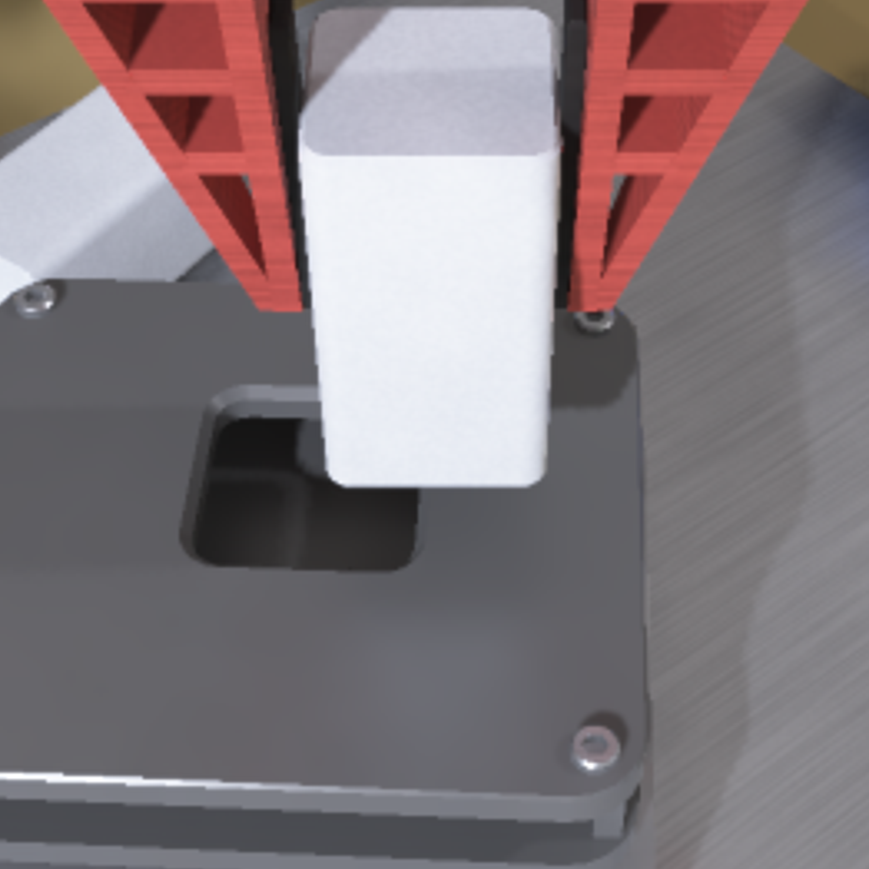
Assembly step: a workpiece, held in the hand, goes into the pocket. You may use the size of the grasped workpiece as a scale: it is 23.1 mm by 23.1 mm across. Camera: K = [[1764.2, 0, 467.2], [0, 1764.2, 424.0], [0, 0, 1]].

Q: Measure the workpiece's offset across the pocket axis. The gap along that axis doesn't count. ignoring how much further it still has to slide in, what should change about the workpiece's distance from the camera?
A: make it farther
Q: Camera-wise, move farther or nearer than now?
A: Farther
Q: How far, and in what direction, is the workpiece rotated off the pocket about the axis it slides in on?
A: 3 degrees counterclockwise
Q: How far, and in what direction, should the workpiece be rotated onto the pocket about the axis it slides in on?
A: 3 degrees clockwise
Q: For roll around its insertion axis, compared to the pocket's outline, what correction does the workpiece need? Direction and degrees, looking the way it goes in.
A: Clockwise 3°
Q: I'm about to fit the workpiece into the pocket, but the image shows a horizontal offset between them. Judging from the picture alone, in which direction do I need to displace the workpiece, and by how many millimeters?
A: Left, 14 mm.
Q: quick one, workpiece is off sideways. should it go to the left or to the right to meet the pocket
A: to the left
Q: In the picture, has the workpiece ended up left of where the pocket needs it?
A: No
